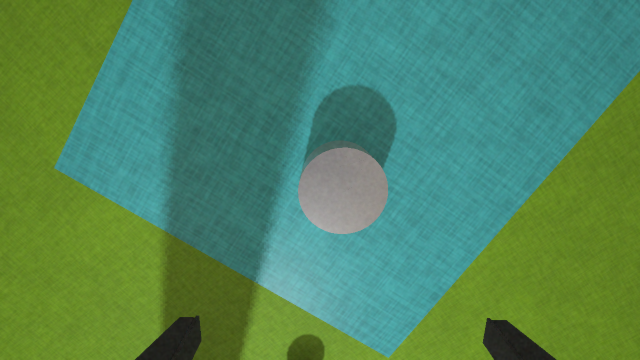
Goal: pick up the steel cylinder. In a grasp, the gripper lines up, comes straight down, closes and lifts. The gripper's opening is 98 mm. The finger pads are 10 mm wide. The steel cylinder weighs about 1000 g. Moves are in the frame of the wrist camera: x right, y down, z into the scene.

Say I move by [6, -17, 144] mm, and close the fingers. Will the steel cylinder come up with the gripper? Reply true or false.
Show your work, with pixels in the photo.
Open fingertips: [276, 221] and [397, 223]
Their height above the table: 17 mm
Way in: clear.
The fingers overlap it by 23 mm from their tips.
They meet a corner or a slope.
That's too steep for friction to hold.
Answer: false

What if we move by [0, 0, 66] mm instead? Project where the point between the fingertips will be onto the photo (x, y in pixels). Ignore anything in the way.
[334, 272]

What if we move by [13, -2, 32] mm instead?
[365, 290]
